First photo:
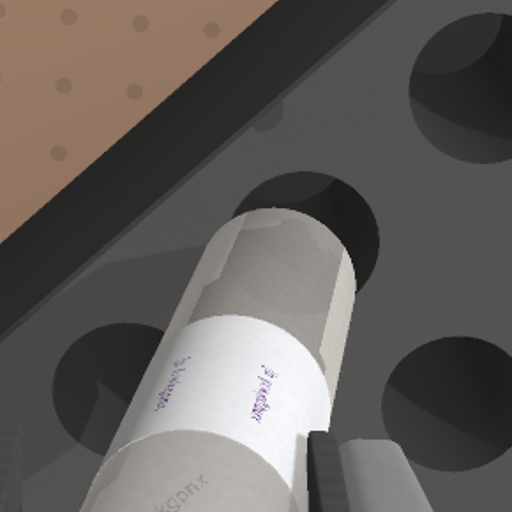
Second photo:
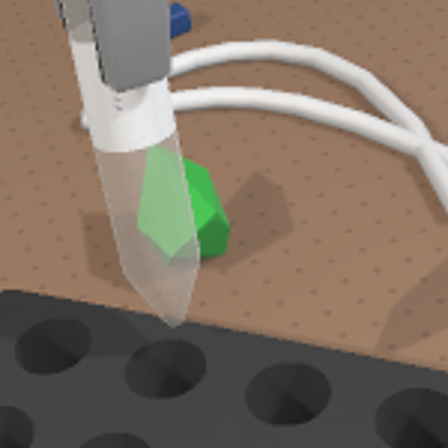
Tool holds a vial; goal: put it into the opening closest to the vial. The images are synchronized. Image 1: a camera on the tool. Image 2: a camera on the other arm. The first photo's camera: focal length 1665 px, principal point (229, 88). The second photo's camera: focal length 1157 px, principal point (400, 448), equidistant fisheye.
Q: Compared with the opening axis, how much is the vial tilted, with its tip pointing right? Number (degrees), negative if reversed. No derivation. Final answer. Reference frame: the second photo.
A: 1
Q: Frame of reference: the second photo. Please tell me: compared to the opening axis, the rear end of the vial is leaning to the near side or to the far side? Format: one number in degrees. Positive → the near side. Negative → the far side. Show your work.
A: If it were straight, the vial would be seen about 48° from end-on
It's seen about 57° from end-on
Its rear end leans 57 - 48 = 9° to the far side, so its tip points to the near side
So: -9
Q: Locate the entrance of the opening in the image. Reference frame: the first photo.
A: (302, 244)
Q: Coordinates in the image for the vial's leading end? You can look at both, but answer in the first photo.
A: (292, 236)
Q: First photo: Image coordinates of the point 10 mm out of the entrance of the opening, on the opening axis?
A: (309, 279)
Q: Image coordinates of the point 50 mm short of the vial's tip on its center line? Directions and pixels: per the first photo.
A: (217, 459)
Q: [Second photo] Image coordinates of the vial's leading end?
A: (174, 320)
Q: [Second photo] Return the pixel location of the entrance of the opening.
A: (165, 368)
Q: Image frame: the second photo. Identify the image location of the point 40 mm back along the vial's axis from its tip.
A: (134, 135)
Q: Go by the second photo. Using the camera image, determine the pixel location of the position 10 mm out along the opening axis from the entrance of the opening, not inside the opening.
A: (157, 332)
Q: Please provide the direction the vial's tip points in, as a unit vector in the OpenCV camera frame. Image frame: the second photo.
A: [0.07, 0.75, 0.65]
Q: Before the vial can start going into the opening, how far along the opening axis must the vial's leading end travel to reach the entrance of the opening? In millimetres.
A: 9.2 mm
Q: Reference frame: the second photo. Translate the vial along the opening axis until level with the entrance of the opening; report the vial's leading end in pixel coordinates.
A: (181, 354)
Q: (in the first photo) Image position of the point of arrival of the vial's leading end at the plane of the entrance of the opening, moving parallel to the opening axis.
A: (287, 205)
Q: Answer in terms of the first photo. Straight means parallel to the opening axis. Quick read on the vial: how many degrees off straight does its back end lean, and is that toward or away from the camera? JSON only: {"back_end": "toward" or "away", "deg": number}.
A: {"back_end": "toward", "deg": 3}
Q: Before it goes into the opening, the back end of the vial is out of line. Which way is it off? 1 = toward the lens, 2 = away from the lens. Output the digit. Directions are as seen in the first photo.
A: 1
